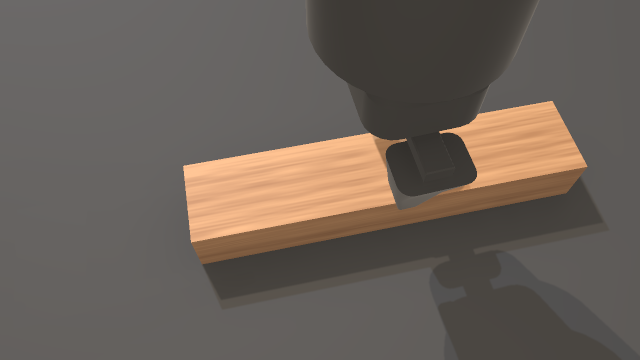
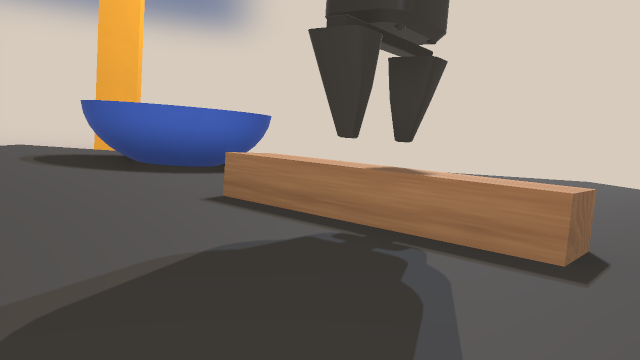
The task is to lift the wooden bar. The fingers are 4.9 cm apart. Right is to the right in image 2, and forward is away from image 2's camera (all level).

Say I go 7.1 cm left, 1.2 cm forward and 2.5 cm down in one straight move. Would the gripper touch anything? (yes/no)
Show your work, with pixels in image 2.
Path of the gripper's tip: (377, 140) to (238, 176)
Height above the table: 4.0 cm to 1.6 cm
After 4.3 cm, a finger hits the wooden bar at (330, 161).
Answer: yes
